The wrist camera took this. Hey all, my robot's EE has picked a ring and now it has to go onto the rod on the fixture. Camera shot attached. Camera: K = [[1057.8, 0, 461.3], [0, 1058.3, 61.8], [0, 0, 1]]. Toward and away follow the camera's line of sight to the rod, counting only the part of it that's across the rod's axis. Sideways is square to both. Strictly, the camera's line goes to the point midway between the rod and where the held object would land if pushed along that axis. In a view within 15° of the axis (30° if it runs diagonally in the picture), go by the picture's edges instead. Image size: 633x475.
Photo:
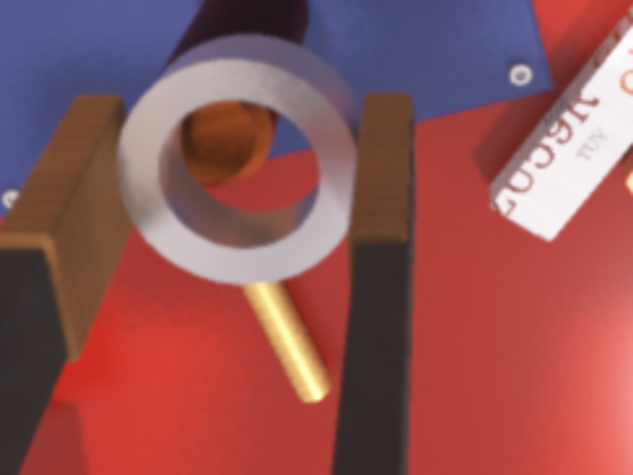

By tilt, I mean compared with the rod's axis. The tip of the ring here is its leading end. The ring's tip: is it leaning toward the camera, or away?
away
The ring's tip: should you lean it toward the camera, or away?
toward
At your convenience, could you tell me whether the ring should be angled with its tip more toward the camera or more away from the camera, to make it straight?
Toward
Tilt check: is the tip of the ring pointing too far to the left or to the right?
right
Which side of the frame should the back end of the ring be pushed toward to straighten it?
Right
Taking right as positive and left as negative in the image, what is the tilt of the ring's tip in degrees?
3°
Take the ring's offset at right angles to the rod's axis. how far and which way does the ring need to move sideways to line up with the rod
7 mm left
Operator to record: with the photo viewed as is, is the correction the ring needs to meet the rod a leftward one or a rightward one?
Leftward
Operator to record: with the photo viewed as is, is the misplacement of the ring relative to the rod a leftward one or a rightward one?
Rightward
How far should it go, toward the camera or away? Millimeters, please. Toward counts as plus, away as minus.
-5 mm
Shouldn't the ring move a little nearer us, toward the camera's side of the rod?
No
